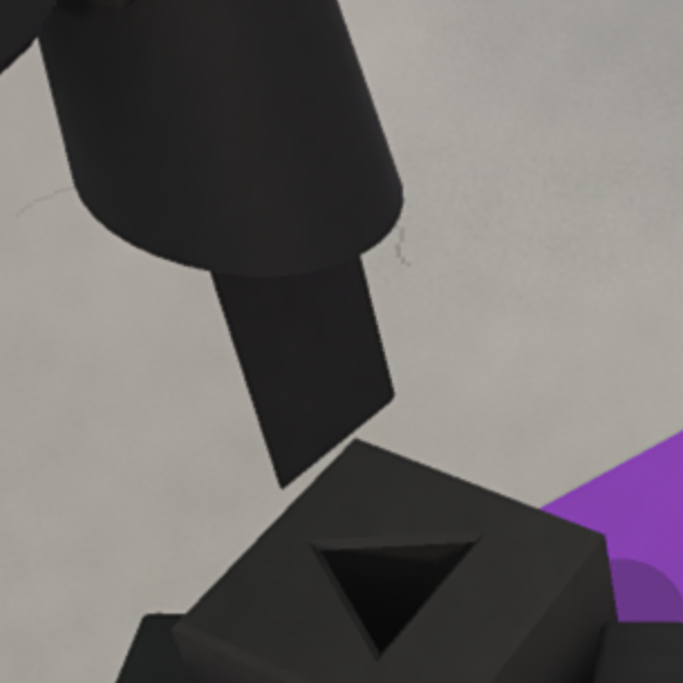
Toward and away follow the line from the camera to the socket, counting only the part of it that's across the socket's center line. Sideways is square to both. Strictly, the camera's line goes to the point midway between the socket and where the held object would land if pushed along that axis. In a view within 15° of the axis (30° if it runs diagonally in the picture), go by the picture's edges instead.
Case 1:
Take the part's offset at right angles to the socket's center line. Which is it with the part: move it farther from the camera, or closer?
Move it closer to the camera, 4.5 mm.
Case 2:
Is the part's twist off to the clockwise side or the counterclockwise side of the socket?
clockwise
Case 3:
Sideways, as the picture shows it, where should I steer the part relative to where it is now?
Further right
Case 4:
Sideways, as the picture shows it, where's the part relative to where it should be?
Too far left
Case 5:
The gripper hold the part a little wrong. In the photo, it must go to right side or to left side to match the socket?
Right side
